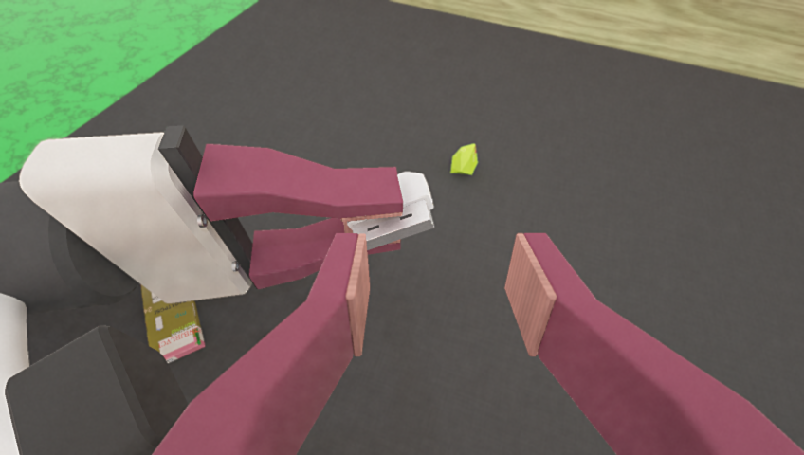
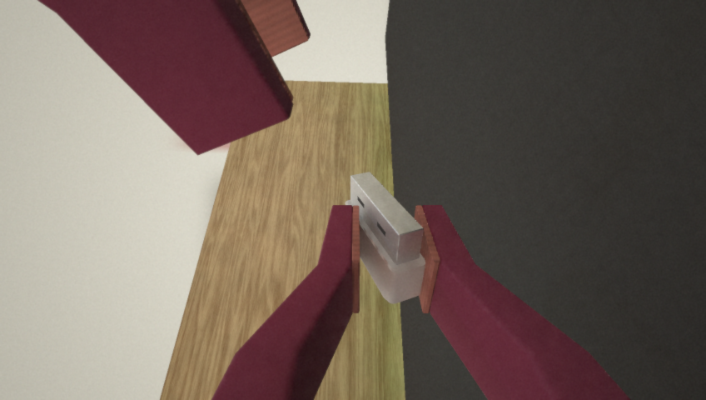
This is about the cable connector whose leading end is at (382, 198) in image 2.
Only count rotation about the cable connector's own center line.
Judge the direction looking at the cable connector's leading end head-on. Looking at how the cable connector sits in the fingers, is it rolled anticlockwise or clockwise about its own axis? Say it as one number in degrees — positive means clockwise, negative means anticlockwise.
-21.8

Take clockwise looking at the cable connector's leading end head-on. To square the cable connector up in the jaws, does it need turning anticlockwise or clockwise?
Clockwise
